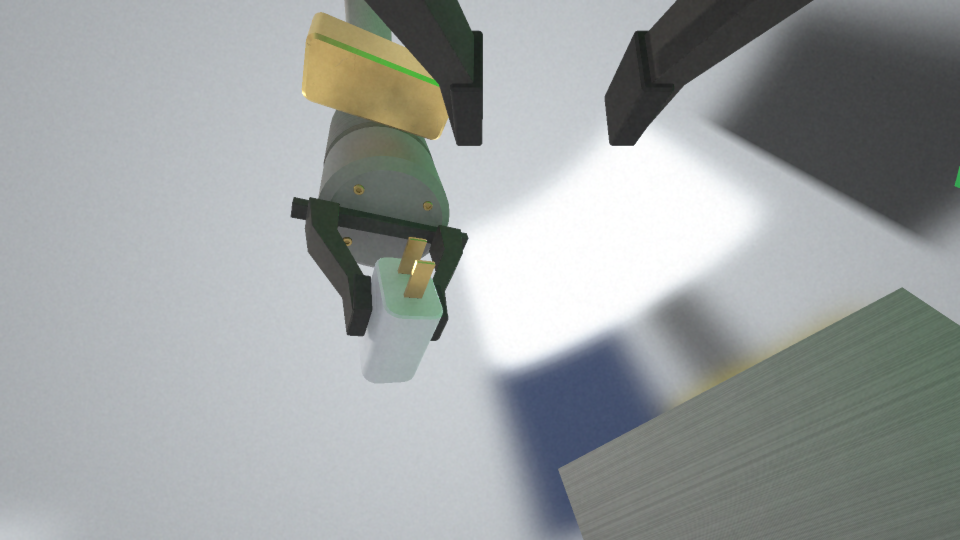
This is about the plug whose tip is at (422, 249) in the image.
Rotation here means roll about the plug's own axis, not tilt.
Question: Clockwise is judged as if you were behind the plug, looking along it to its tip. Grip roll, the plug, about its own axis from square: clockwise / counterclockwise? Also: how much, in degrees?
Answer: clockwise, 5 degrees
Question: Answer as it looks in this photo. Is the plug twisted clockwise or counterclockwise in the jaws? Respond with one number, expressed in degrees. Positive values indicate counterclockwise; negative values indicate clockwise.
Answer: 5
